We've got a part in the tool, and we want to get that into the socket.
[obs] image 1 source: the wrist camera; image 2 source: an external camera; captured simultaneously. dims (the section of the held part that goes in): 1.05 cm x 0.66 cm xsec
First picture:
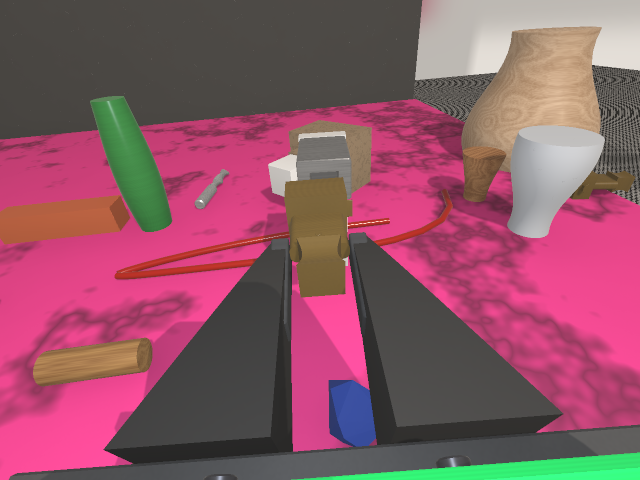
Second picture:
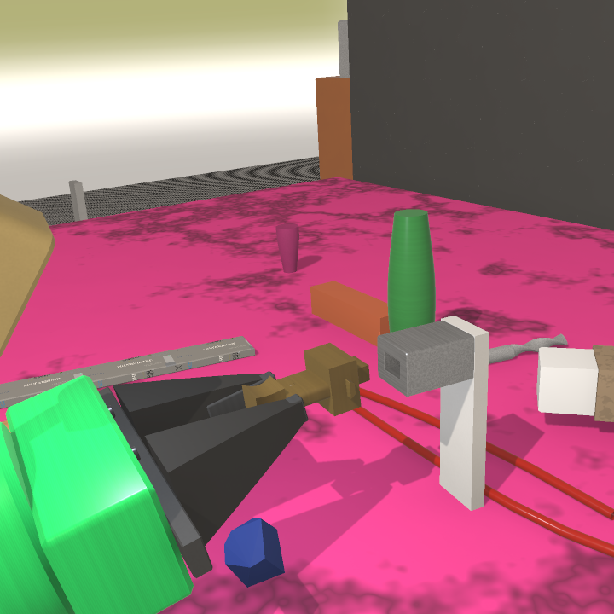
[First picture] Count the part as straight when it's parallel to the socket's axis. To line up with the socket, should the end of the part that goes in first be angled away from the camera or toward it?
away
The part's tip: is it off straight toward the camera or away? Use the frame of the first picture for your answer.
Toward, by 4°.
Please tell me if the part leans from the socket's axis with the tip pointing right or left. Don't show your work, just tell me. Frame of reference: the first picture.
left
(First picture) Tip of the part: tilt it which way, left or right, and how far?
2° to the right
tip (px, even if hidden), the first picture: (315,192)
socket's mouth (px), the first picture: (324,181)
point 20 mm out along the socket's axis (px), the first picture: (325,203)
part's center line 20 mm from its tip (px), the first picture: (317,221)
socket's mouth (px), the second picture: (391,365)
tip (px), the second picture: (362,367)
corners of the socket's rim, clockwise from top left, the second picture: (383,351), (399,362), (399,379), (384,369)
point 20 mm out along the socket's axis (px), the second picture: (346,377)
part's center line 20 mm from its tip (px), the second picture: (317,383)
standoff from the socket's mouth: 11 mm
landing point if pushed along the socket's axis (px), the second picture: (386,361)
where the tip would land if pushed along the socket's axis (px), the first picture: (315,181)
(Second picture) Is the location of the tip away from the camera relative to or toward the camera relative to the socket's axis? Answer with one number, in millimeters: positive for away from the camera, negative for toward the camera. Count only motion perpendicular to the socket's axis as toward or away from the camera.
3
